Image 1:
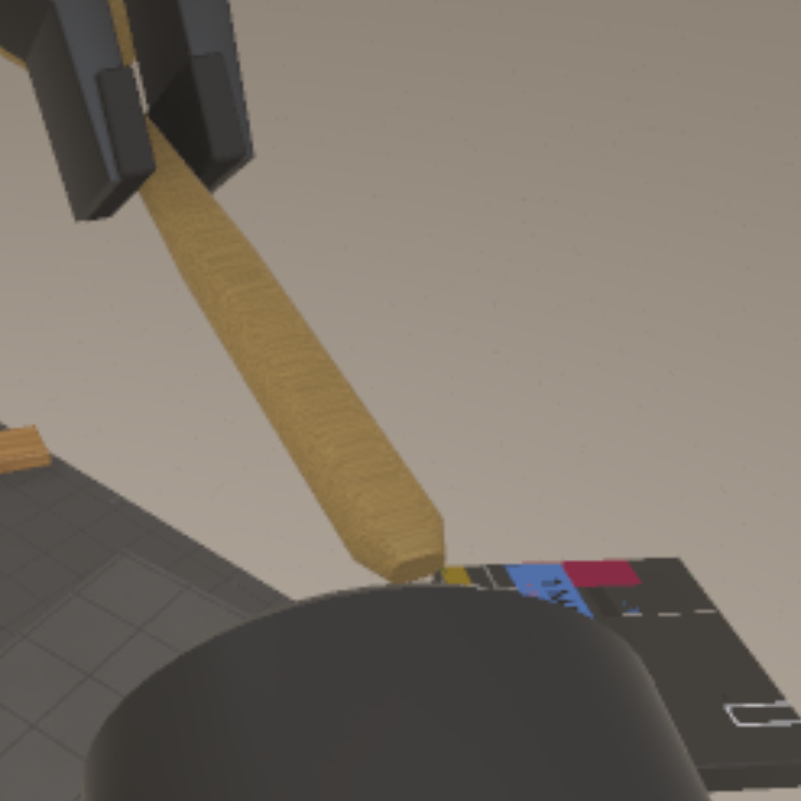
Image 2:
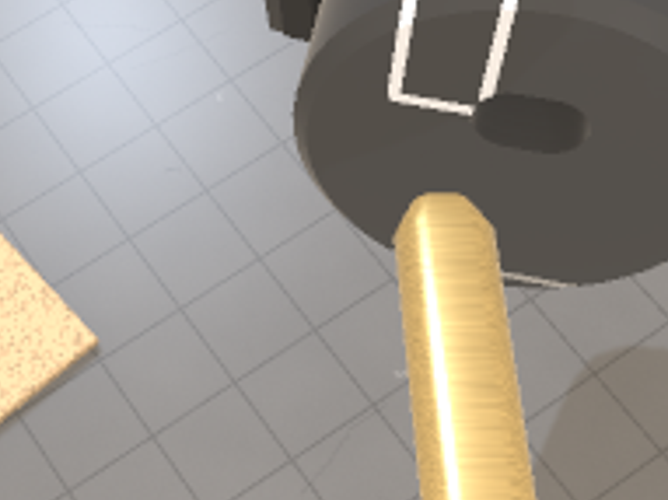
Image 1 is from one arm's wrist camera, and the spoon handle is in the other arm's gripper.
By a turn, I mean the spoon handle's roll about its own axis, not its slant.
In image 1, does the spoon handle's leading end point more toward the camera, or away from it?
Toward
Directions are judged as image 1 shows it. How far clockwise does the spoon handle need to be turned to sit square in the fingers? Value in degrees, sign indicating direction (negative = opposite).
0.0
